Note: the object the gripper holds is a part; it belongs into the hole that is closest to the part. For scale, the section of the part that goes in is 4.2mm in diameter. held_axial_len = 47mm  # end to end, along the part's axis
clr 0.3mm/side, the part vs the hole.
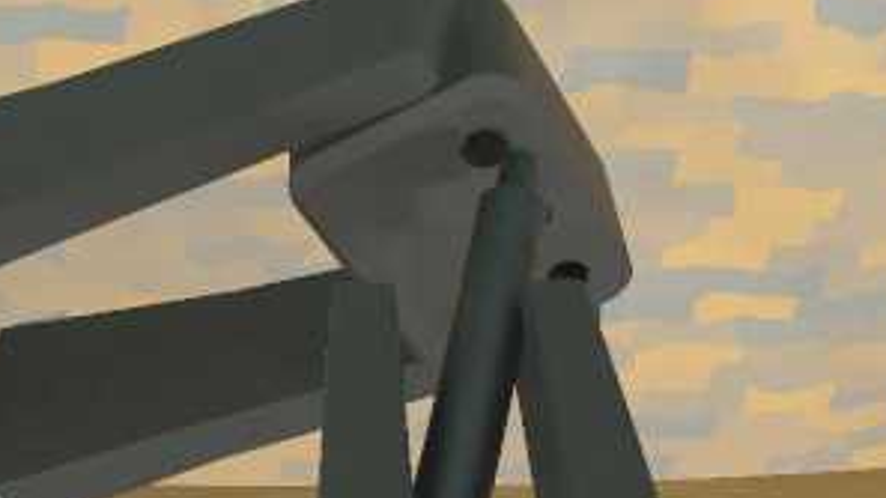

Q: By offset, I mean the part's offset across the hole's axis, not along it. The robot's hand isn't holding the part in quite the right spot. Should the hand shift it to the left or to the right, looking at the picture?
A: It should shift it to the left.
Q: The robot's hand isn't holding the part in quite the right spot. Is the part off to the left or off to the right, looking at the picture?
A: It's off to the right.
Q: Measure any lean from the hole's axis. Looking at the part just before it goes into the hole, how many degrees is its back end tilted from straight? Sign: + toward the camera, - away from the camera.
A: -13°
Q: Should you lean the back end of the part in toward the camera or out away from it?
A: toward
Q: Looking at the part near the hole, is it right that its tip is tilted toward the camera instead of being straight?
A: Yes
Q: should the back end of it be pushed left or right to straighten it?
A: right
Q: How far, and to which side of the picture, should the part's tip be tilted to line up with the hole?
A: 17° to the left
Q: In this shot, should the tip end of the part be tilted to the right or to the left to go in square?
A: It should be tilted to the left.
